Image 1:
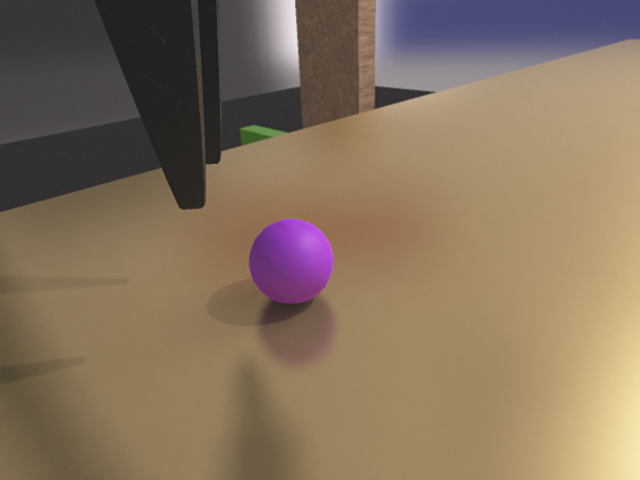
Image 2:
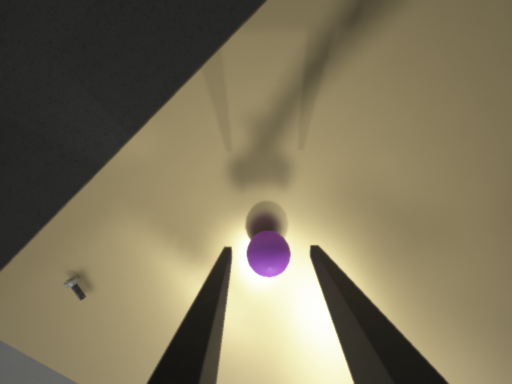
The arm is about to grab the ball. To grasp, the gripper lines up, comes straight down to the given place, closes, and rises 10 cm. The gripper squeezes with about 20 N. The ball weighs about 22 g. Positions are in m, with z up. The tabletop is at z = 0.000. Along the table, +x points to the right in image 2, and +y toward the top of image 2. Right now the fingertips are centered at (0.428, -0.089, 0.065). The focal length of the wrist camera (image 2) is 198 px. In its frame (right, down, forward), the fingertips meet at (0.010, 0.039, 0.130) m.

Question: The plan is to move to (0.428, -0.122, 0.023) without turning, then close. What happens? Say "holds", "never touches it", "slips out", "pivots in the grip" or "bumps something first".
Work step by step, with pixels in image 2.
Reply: Open fingertips: (238, 254) and (294, 253)
Their height above the table: 0.023 m
Way in: clear.
The fingers overlap it by 0.019 m from their tips.
Width at the pads: 0.040 m
Once gripped, the pads press on it about 10° from head-on.
Weight: about 22 g
Center of mass: (268, 253), 0.001 m horizontally from the middle of where it's gripped
The pads can hold that.
Answer: holds
